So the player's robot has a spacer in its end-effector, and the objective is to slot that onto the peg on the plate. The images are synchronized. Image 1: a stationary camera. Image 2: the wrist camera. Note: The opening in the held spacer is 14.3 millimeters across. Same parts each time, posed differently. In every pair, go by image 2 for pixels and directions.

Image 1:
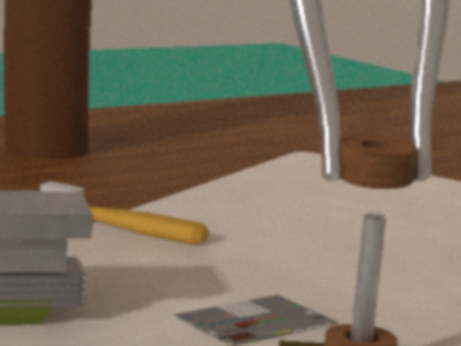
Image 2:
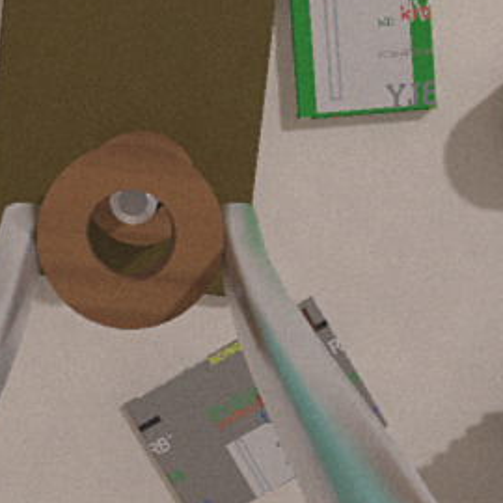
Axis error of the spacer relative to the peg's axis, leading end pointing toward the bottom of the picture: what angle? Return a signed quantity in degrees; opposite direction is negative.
3
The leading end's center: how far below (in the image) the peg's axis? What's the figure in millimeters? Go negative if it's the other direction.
4.4
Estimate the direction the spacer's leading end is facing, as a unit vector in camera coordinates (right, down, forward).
[0.00, 0.00, 1.00]
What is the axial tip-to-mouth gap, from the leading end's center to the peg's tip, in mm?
12.9

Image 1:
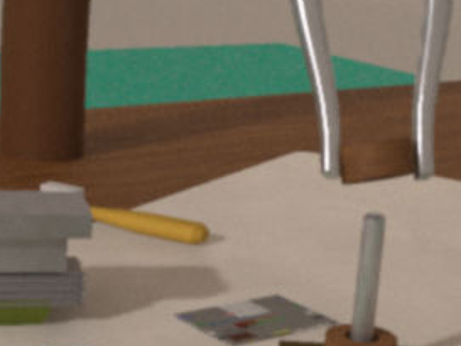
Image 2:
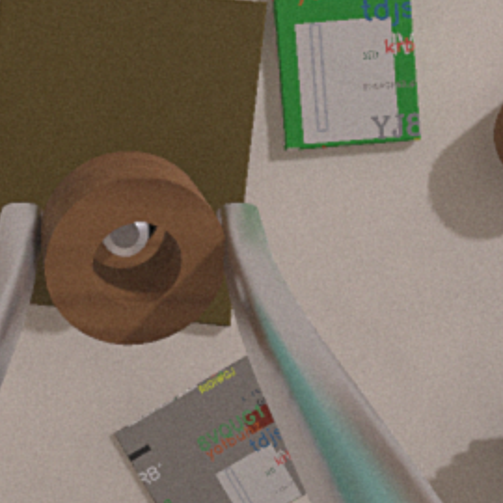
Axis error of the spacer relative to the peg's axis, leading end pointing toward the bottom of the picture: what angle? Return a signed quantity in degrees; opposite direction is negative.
-19
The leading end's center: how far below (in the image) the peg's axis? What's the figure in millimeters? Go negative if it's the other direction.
-1.6
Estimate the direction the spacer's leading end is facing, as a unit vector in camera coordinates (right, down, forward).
[-0.16, -0.34, 0.93]
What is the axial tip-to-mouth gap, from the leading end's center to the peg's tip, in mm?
14.1

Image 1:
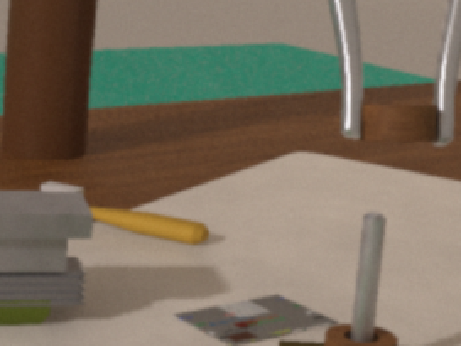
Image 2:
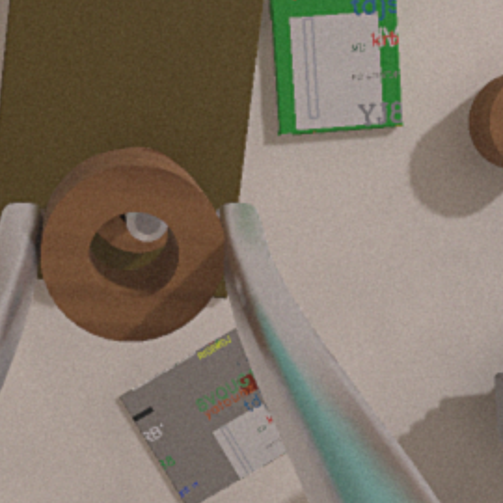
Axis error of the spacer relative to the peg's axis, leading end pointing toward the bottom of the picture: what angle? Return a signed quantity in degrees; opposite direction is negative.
-9
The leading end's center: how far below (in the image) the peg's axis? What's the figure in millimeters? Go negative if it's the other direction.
-1.7
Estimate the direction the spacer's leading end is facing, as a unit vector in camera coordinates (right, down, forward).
[-0.08, -0.23, 0.97]
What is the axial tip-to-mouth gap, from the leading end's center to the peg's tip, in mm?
29.7

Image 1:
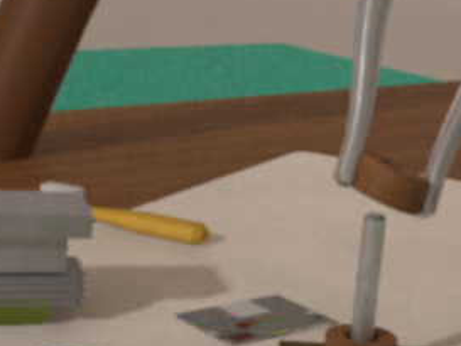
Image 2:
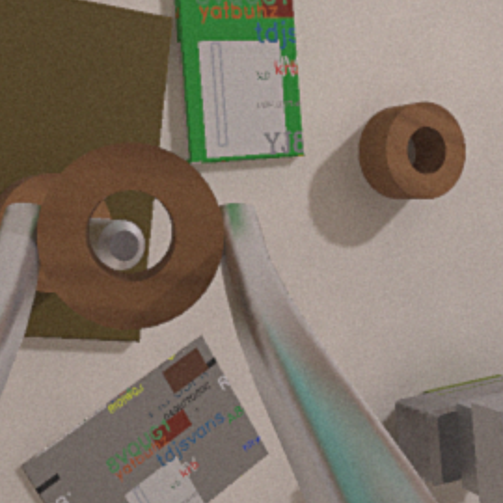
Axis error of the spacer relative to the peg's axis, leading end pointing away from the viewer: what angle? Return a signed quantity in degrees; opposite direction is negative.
19
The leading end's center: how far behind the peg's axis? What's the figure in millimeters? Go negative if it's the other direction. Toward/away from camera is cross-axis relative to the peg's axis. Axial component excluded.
-1.7
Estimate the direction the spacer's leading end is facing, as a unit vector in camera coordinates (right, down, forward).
[0.00, 0.00, 1.00]
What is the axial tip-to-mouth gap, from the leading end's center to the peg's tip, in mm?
6.7
